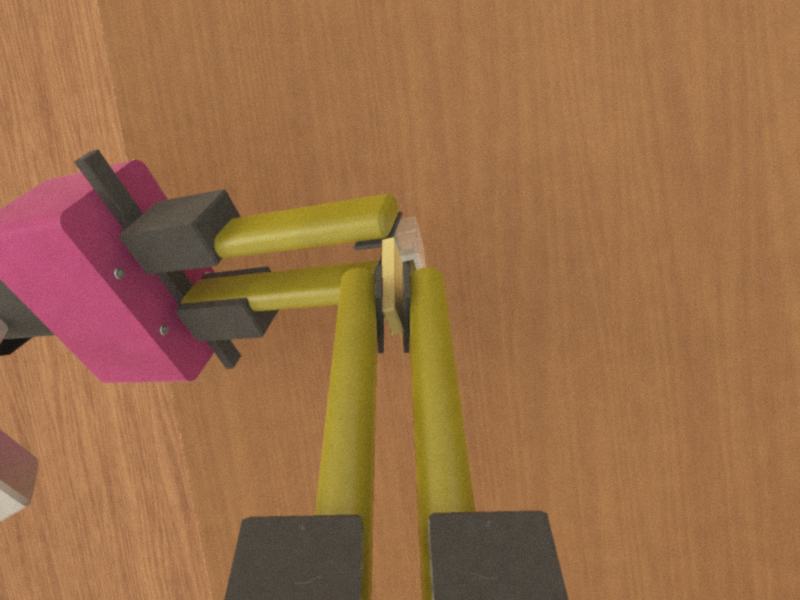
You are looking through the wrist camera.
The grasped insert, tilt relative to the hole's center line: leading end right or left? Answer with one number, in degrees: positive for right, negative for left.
0
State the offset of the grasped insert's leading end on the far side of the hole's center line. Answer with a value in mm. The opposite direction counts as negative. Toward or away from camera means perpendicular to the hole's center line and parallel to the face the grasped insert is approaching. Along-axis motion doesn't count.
-14
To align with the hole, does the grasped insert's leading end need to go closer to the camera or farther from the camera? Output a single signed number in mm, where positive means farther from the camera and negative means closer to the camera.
14
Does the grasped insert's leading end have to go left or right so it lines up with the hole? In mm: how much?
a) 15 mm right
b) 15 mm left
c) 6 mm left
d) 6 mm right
d
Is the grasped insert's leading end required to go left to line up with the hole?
no
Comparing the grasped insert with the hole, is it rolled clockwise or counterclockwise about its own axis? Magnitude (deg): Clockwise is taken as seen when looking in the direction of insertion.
counterclockwise, 2°
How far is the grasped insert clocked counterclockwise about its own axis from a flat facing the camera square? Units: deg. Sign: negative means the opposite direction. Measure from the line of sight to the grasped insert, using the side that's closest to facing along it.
16
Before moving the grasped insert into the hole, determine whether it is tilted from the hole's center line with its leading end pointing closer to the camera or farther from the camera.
closer
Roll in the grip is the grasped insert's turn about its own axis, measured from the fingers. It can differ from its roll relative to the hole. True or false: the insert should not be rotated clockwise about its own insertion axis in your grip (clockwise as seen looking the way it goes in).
False
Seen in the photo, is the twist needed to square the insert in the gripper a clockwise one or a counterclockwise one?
It's a clockwise twist.
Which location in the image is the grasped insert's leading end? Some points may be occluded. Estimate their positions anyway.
(392, 250)
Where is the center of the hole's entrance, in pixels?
(410, 273)
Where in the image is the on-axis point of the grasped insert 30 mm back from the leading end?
(393, 309)
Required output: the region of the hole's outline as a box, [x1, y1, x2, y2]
[400, 259, 420, 286]
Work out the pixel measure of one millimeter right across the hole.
2.7
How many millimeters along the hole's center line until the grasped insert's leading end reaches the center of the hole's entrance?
6 mm
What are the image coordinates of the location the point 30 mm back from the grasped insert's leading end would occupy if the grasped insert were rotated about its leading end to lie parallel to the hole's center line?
(393, 305)
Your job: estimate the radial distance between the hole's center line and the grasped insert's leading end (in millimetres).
16 mm
